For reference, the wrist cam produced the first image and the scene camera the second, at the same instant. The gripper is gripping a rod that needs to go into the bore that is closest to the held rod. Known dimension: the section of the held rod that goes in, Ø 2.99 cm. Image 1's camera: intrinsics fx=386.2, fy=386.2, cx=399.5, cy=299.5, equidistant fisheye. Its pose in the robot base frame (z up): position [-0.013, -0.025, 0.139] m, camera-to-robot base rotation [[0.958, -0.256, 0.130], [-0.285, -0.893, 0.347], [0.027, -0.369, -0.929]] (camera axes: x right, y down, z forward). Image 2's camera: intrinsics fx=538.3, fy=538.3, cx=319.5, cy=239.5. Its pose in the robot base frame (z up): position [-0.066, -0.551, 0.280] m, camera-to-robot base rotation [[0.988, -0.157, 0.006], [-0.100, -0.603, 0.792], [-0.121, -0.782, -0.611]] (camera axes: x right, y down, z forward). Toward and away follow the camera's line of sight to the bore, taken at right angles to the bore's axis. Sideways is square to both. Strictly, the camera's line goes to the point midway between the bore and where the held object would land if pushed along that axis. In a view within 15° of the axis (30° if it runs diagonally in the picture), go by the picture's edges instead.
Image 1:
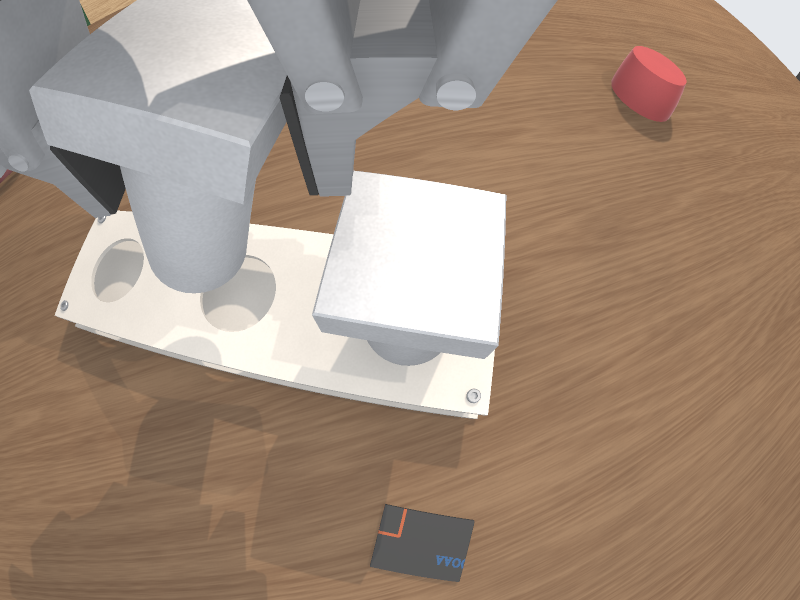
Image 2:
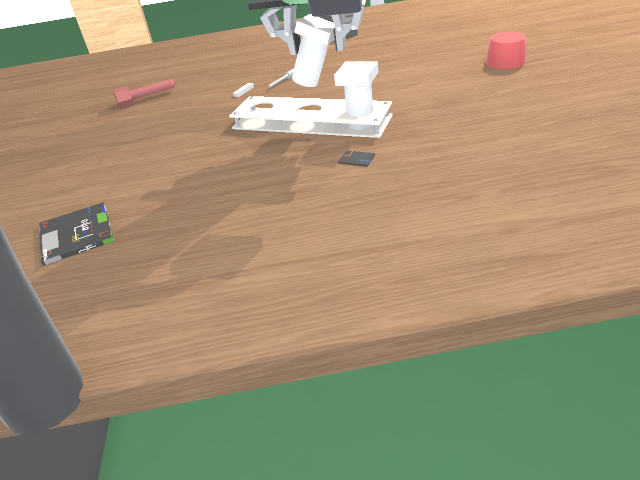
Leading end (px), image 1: (196, 245)
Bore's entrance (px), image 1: (236, 291)
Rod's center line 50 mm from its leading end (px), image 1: (189, 108)
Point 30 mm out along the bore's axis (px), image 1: (202, 252)
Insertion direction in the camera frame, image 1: [-0.03, 0.37, 0.93]
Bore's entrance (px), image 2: (308, 108)
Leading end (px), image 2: (304, 80)
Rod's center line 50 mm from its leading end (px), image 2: (315, 37)
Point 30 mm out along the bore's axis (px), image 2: (305, 84)
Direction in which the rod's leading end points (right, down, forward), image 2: [-0.26, 0.75, 0.62]
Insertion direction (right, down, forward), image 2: [0.12, 0.78, 0.61]
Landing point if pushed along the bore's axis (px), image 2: (308, 108)
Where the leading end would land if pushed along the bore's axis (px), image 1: (236, 291)

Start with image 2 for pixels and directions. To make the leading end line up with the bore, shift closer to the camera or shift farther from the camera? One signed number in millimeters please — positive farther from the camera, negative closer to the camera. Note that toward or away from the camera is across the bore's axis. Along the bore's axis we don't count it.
0.0

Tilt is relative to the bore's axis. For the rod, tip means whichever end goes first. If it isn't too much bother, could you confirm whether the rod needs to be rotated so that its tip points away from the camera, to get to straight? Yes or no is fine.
No

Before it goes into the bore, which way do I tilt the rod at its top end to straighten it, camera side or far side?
Far side

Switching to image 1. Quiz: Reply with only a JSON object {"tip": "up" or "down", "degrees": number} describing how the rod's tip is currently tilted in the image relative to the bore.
{"tip": "down", "degrees": 16}

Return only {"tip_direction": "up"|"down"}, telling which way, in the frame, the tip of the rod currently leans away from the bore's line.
{"tip_direction": "down"}
